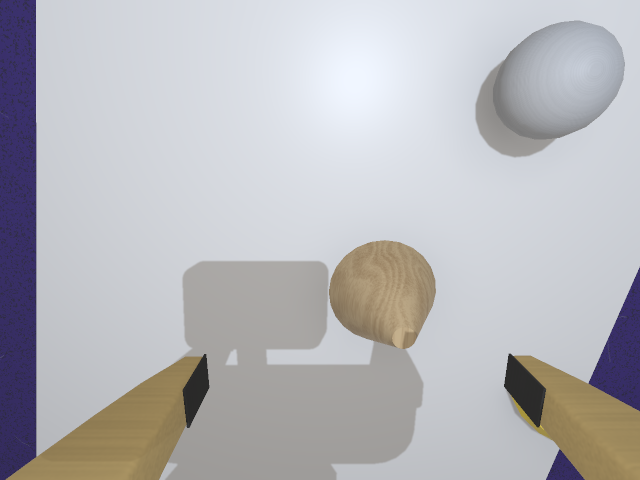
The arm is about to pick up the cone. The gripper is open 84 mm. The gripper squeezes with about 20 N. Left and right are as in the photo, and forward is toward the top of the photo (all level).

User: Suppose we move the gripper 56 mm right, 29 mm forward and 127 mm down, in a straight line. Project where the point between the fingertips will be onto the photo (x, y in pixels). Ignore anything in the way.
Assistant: (424, 208)

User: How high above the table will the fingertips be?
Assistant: 23 mm

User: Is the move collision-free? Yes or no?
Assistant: Yes
